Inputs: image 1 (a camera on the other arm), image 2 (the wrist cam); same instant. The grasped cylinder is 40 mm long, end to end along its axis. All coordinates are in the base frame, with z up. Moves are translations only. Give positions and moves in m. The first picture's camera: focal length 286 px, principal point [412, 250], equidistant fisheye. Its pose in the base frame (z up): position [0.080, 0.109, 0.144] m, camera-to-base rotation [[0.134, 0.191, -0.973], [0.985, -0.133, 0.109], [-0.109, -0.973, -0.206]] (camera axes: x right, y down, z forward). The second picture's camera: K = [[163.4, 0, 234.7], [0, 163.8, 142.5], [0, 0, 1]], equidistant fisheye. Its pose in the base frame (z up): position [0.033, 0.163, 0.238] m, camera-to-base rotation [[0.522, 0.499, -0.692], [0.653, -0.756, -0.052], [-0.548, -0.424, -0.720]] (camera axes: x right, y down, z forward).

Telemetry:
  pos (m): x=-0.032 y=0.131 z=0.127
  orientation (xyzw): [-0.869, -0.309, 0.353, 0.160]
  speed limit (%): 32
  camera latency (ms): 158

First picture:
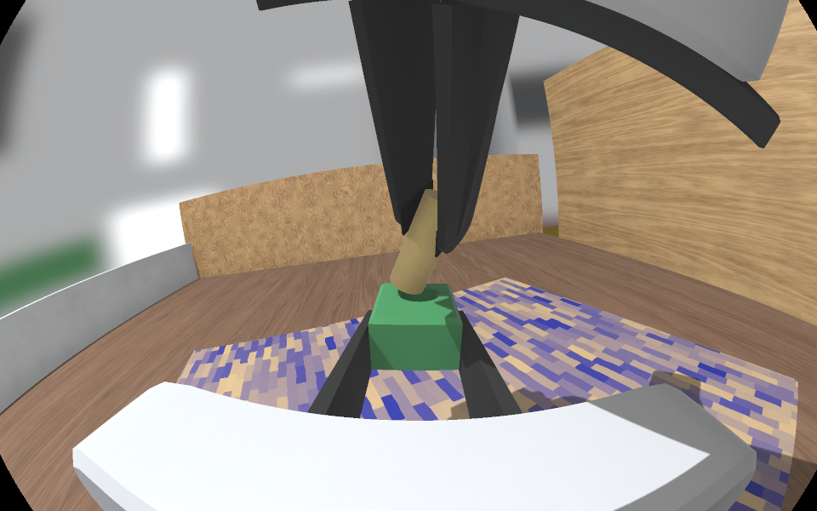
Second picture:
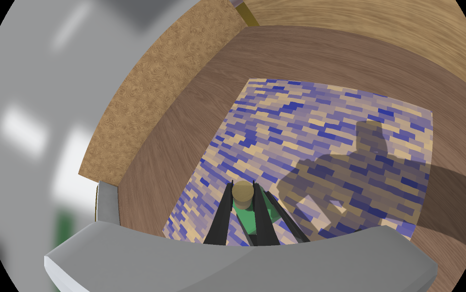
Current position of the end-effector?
x=-0.032 y=0.131 z=0.127
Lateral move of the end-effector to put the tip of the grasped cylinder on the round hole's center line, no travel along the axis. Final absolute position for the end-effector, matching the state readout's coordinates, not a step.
x=-0.027 y=0.135 z=0.126
